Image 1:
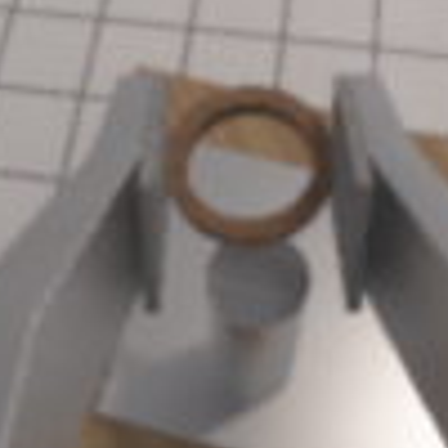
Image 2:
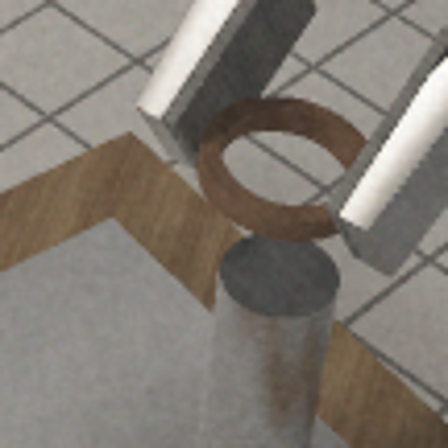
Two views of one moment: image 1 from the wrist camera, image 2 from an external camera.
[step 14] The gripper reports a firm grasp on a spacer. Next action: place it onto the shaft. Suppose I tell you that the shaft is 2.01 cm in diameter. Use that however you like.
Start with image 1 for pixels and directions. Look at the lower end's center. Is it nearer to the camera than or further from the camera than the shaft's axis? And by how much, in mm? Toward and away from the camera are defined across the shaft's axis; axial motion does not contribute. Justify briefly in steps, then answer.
Image 1: lower end at x=250, y=171, shaft at x=258, y=278
Image 2: lower end at x=283, y=178, shaft at x=279, y=274
Let g be the gap along the axis, d the offset away from image 1's camera, and s the offset to the right in image 1
s ≈ -2.5 mm
In image 1 it looks 17.6 mm out along the axis: 0.37 g + 0.93 d + 0.02 s = 17.6
In image 2 it looks 14.9 mm out along the axis: 0.69 g - 0.61 d + 0.38 s = 14.9
Solving: g = 29.4 mm, d = 7.3 mm
Answer: 7.3 mm further
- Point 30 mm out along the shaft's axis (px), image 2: x=299, y=145
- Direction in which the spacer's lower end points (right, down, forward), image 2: [-0.11, 0.69, 0.71]
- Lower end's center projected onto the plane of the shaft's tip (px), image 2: x=264, y=305
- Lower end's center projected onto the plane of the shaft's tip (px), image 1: x=247, y=242
